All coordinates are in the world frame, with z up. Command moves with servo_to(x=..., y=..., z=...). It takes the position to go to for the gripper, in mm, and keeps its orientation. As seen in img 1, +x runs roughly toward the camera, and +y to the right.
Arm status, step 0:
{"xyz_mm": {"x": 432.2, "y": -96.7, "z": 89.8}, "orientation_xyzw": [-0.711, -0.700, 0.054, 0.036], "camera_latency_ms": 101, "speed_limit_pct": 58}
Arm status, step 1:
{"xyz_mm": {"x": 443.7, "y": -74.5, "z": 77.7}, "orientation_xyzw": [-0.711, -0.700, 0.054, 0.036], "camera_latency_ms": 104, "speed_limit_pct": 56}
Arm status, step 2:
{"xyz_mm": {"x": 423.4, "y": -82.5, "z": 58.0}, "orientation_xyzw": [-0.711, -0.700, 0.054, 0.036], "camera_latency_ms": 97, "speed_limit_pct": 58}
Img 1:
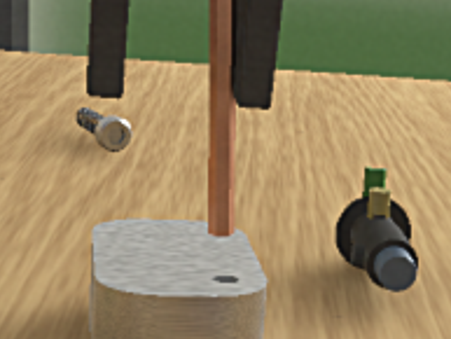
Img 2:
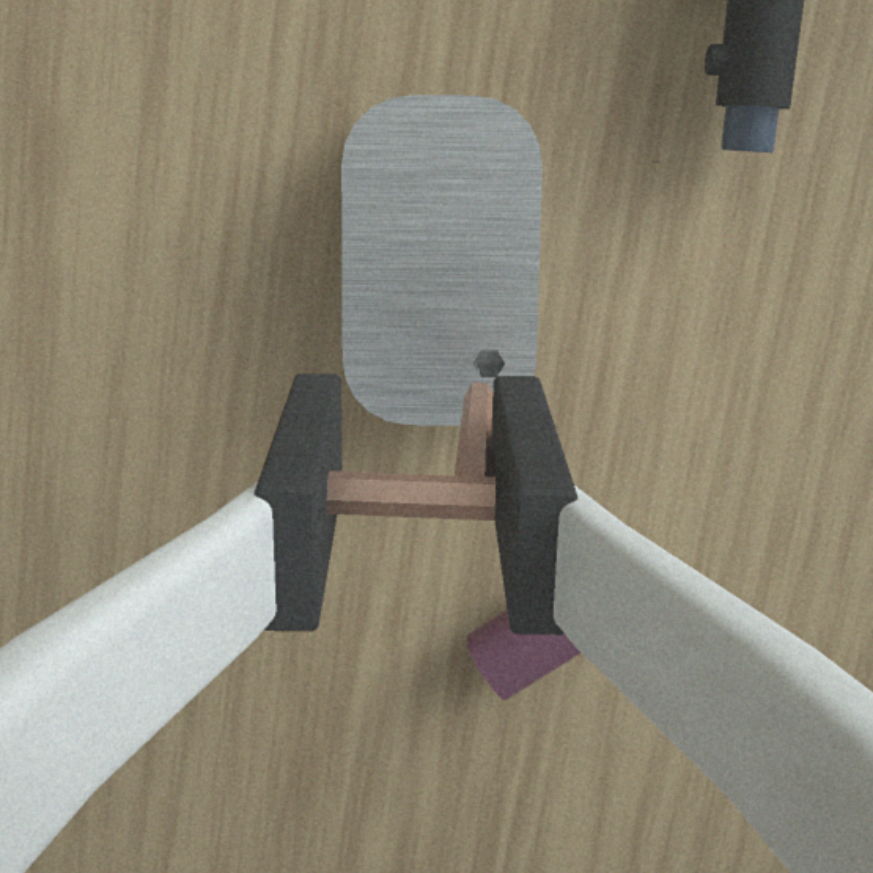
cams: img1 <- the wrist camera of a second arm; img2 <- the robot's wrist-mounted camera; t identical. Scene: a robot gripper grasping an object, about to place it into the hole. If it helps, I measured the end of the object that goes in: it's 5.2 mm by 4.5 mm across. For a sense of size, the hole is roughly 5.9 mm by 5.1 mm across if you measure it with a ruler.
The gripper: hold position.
servo_to(x=423.4, y=-82.5, z=58.0)
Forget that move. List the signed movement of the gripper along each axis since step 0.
{"x": -8.8, "y": 14.2, "z": -31.8}
